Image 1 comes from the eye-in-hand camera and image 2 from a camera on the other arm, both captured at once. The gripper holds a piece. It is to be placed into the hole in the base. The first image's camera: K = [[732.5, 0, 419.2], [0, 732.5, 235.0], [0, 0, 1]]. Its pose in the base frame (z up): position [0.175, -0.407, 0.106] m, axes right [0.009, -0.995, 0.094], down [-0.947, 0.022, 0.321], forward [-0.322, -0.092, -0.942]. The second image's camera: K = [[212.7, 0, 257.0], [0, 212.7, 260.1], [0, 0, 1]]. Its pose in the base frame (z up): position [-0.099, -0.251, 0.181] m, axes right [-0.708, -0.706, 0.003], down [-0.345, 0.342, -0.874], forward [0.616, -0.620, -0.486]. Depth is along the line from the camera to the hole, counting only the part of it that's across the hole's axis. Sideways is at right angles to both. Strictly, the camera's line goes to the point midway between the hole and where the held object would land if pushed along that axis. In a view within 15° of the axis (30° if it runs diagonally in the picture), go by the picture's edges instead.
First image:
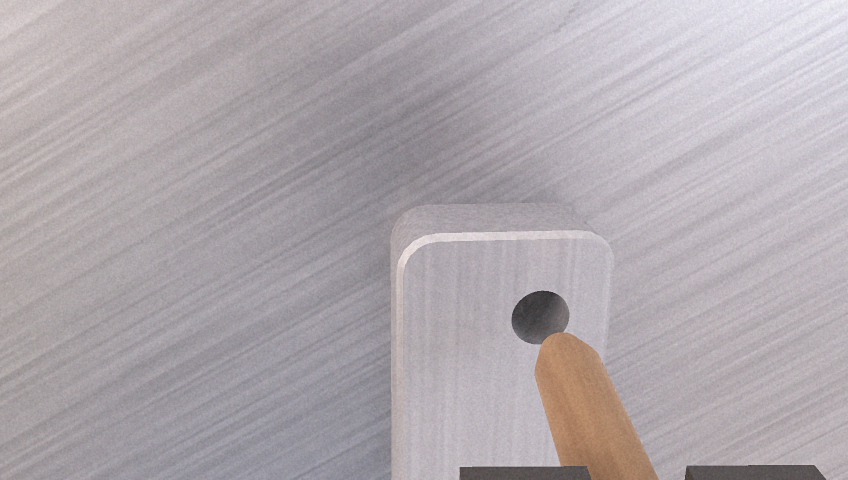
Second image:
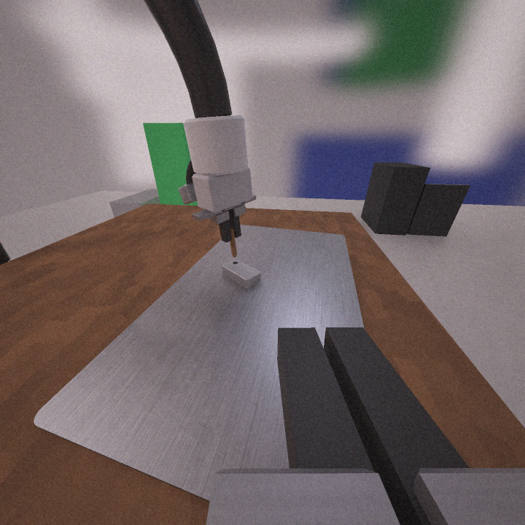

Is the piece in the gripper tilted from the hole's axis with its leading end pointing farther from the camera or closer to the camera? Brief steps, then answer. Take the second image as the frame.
If it were straight, the piece would be seen about 62° from end-on
It's seen about 59° from end-on
Its tail end leans 62 - 59 = 3° closer to the camera, so its leading end points farther from the camera
Final answer: farther
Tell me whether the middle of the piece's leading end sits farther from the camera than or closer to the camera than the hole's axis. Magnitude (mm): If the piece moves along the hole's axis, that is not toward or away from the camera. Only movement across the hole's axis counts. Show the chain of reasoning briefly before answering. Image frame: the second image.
The second image: leading end at [234, 256], hole at [235, 262]
The first image: leading end at [561, 351], hole at [540, 317]
Let g be the gap along the axis, d the offset away from the second image's camera, and s the offset to the right in the second image
s ≈ -0.6 mm
In the second image it looks 10.0 mm out along the axis: 0.87 g + 0.49 d = 10.0
In the first image it looks 0.1 mm across the axis (right is positive): 0.93 d + 0.36 s = 0.1
Solving: g = 11.3 mm, d = 0.3 mm
Final answer: 0.3 mm farther
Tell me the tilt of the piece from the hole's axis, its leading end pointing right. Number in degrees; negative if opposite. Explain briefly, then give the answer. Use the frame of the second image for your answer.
Leading end at [234, 256]
30 mm back along its center line: [232, 239]
If it were straight, that would be at [233, 238]
The difference has a component of 1.6 px left
At about 0.68 px/mm, that's 1.6 / 0.68 = 2.4 mm
Its tail end leans asin(2.4 / 30) = 5° that way, so its leading end points right
Final answer: 5
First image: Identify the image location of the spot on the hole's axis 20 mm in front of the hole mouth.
[584, 392]
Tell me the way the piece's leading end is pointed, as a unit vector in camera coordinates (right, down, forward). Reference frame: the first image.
[0.00, -0.32, 0.95]
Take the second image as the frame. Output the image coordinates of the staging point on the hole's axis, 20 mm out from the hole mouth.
[234, 251]
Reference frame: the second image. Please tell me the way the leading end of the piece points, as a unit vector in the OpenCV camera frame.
[0.07, 0.84, 0.54]
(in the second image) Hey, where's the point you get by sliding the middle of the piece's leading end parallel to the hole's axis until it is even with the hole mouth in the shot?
[235, 262]
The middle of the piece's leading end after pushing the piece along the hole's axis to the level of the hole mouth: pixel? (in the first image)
[538, 313]
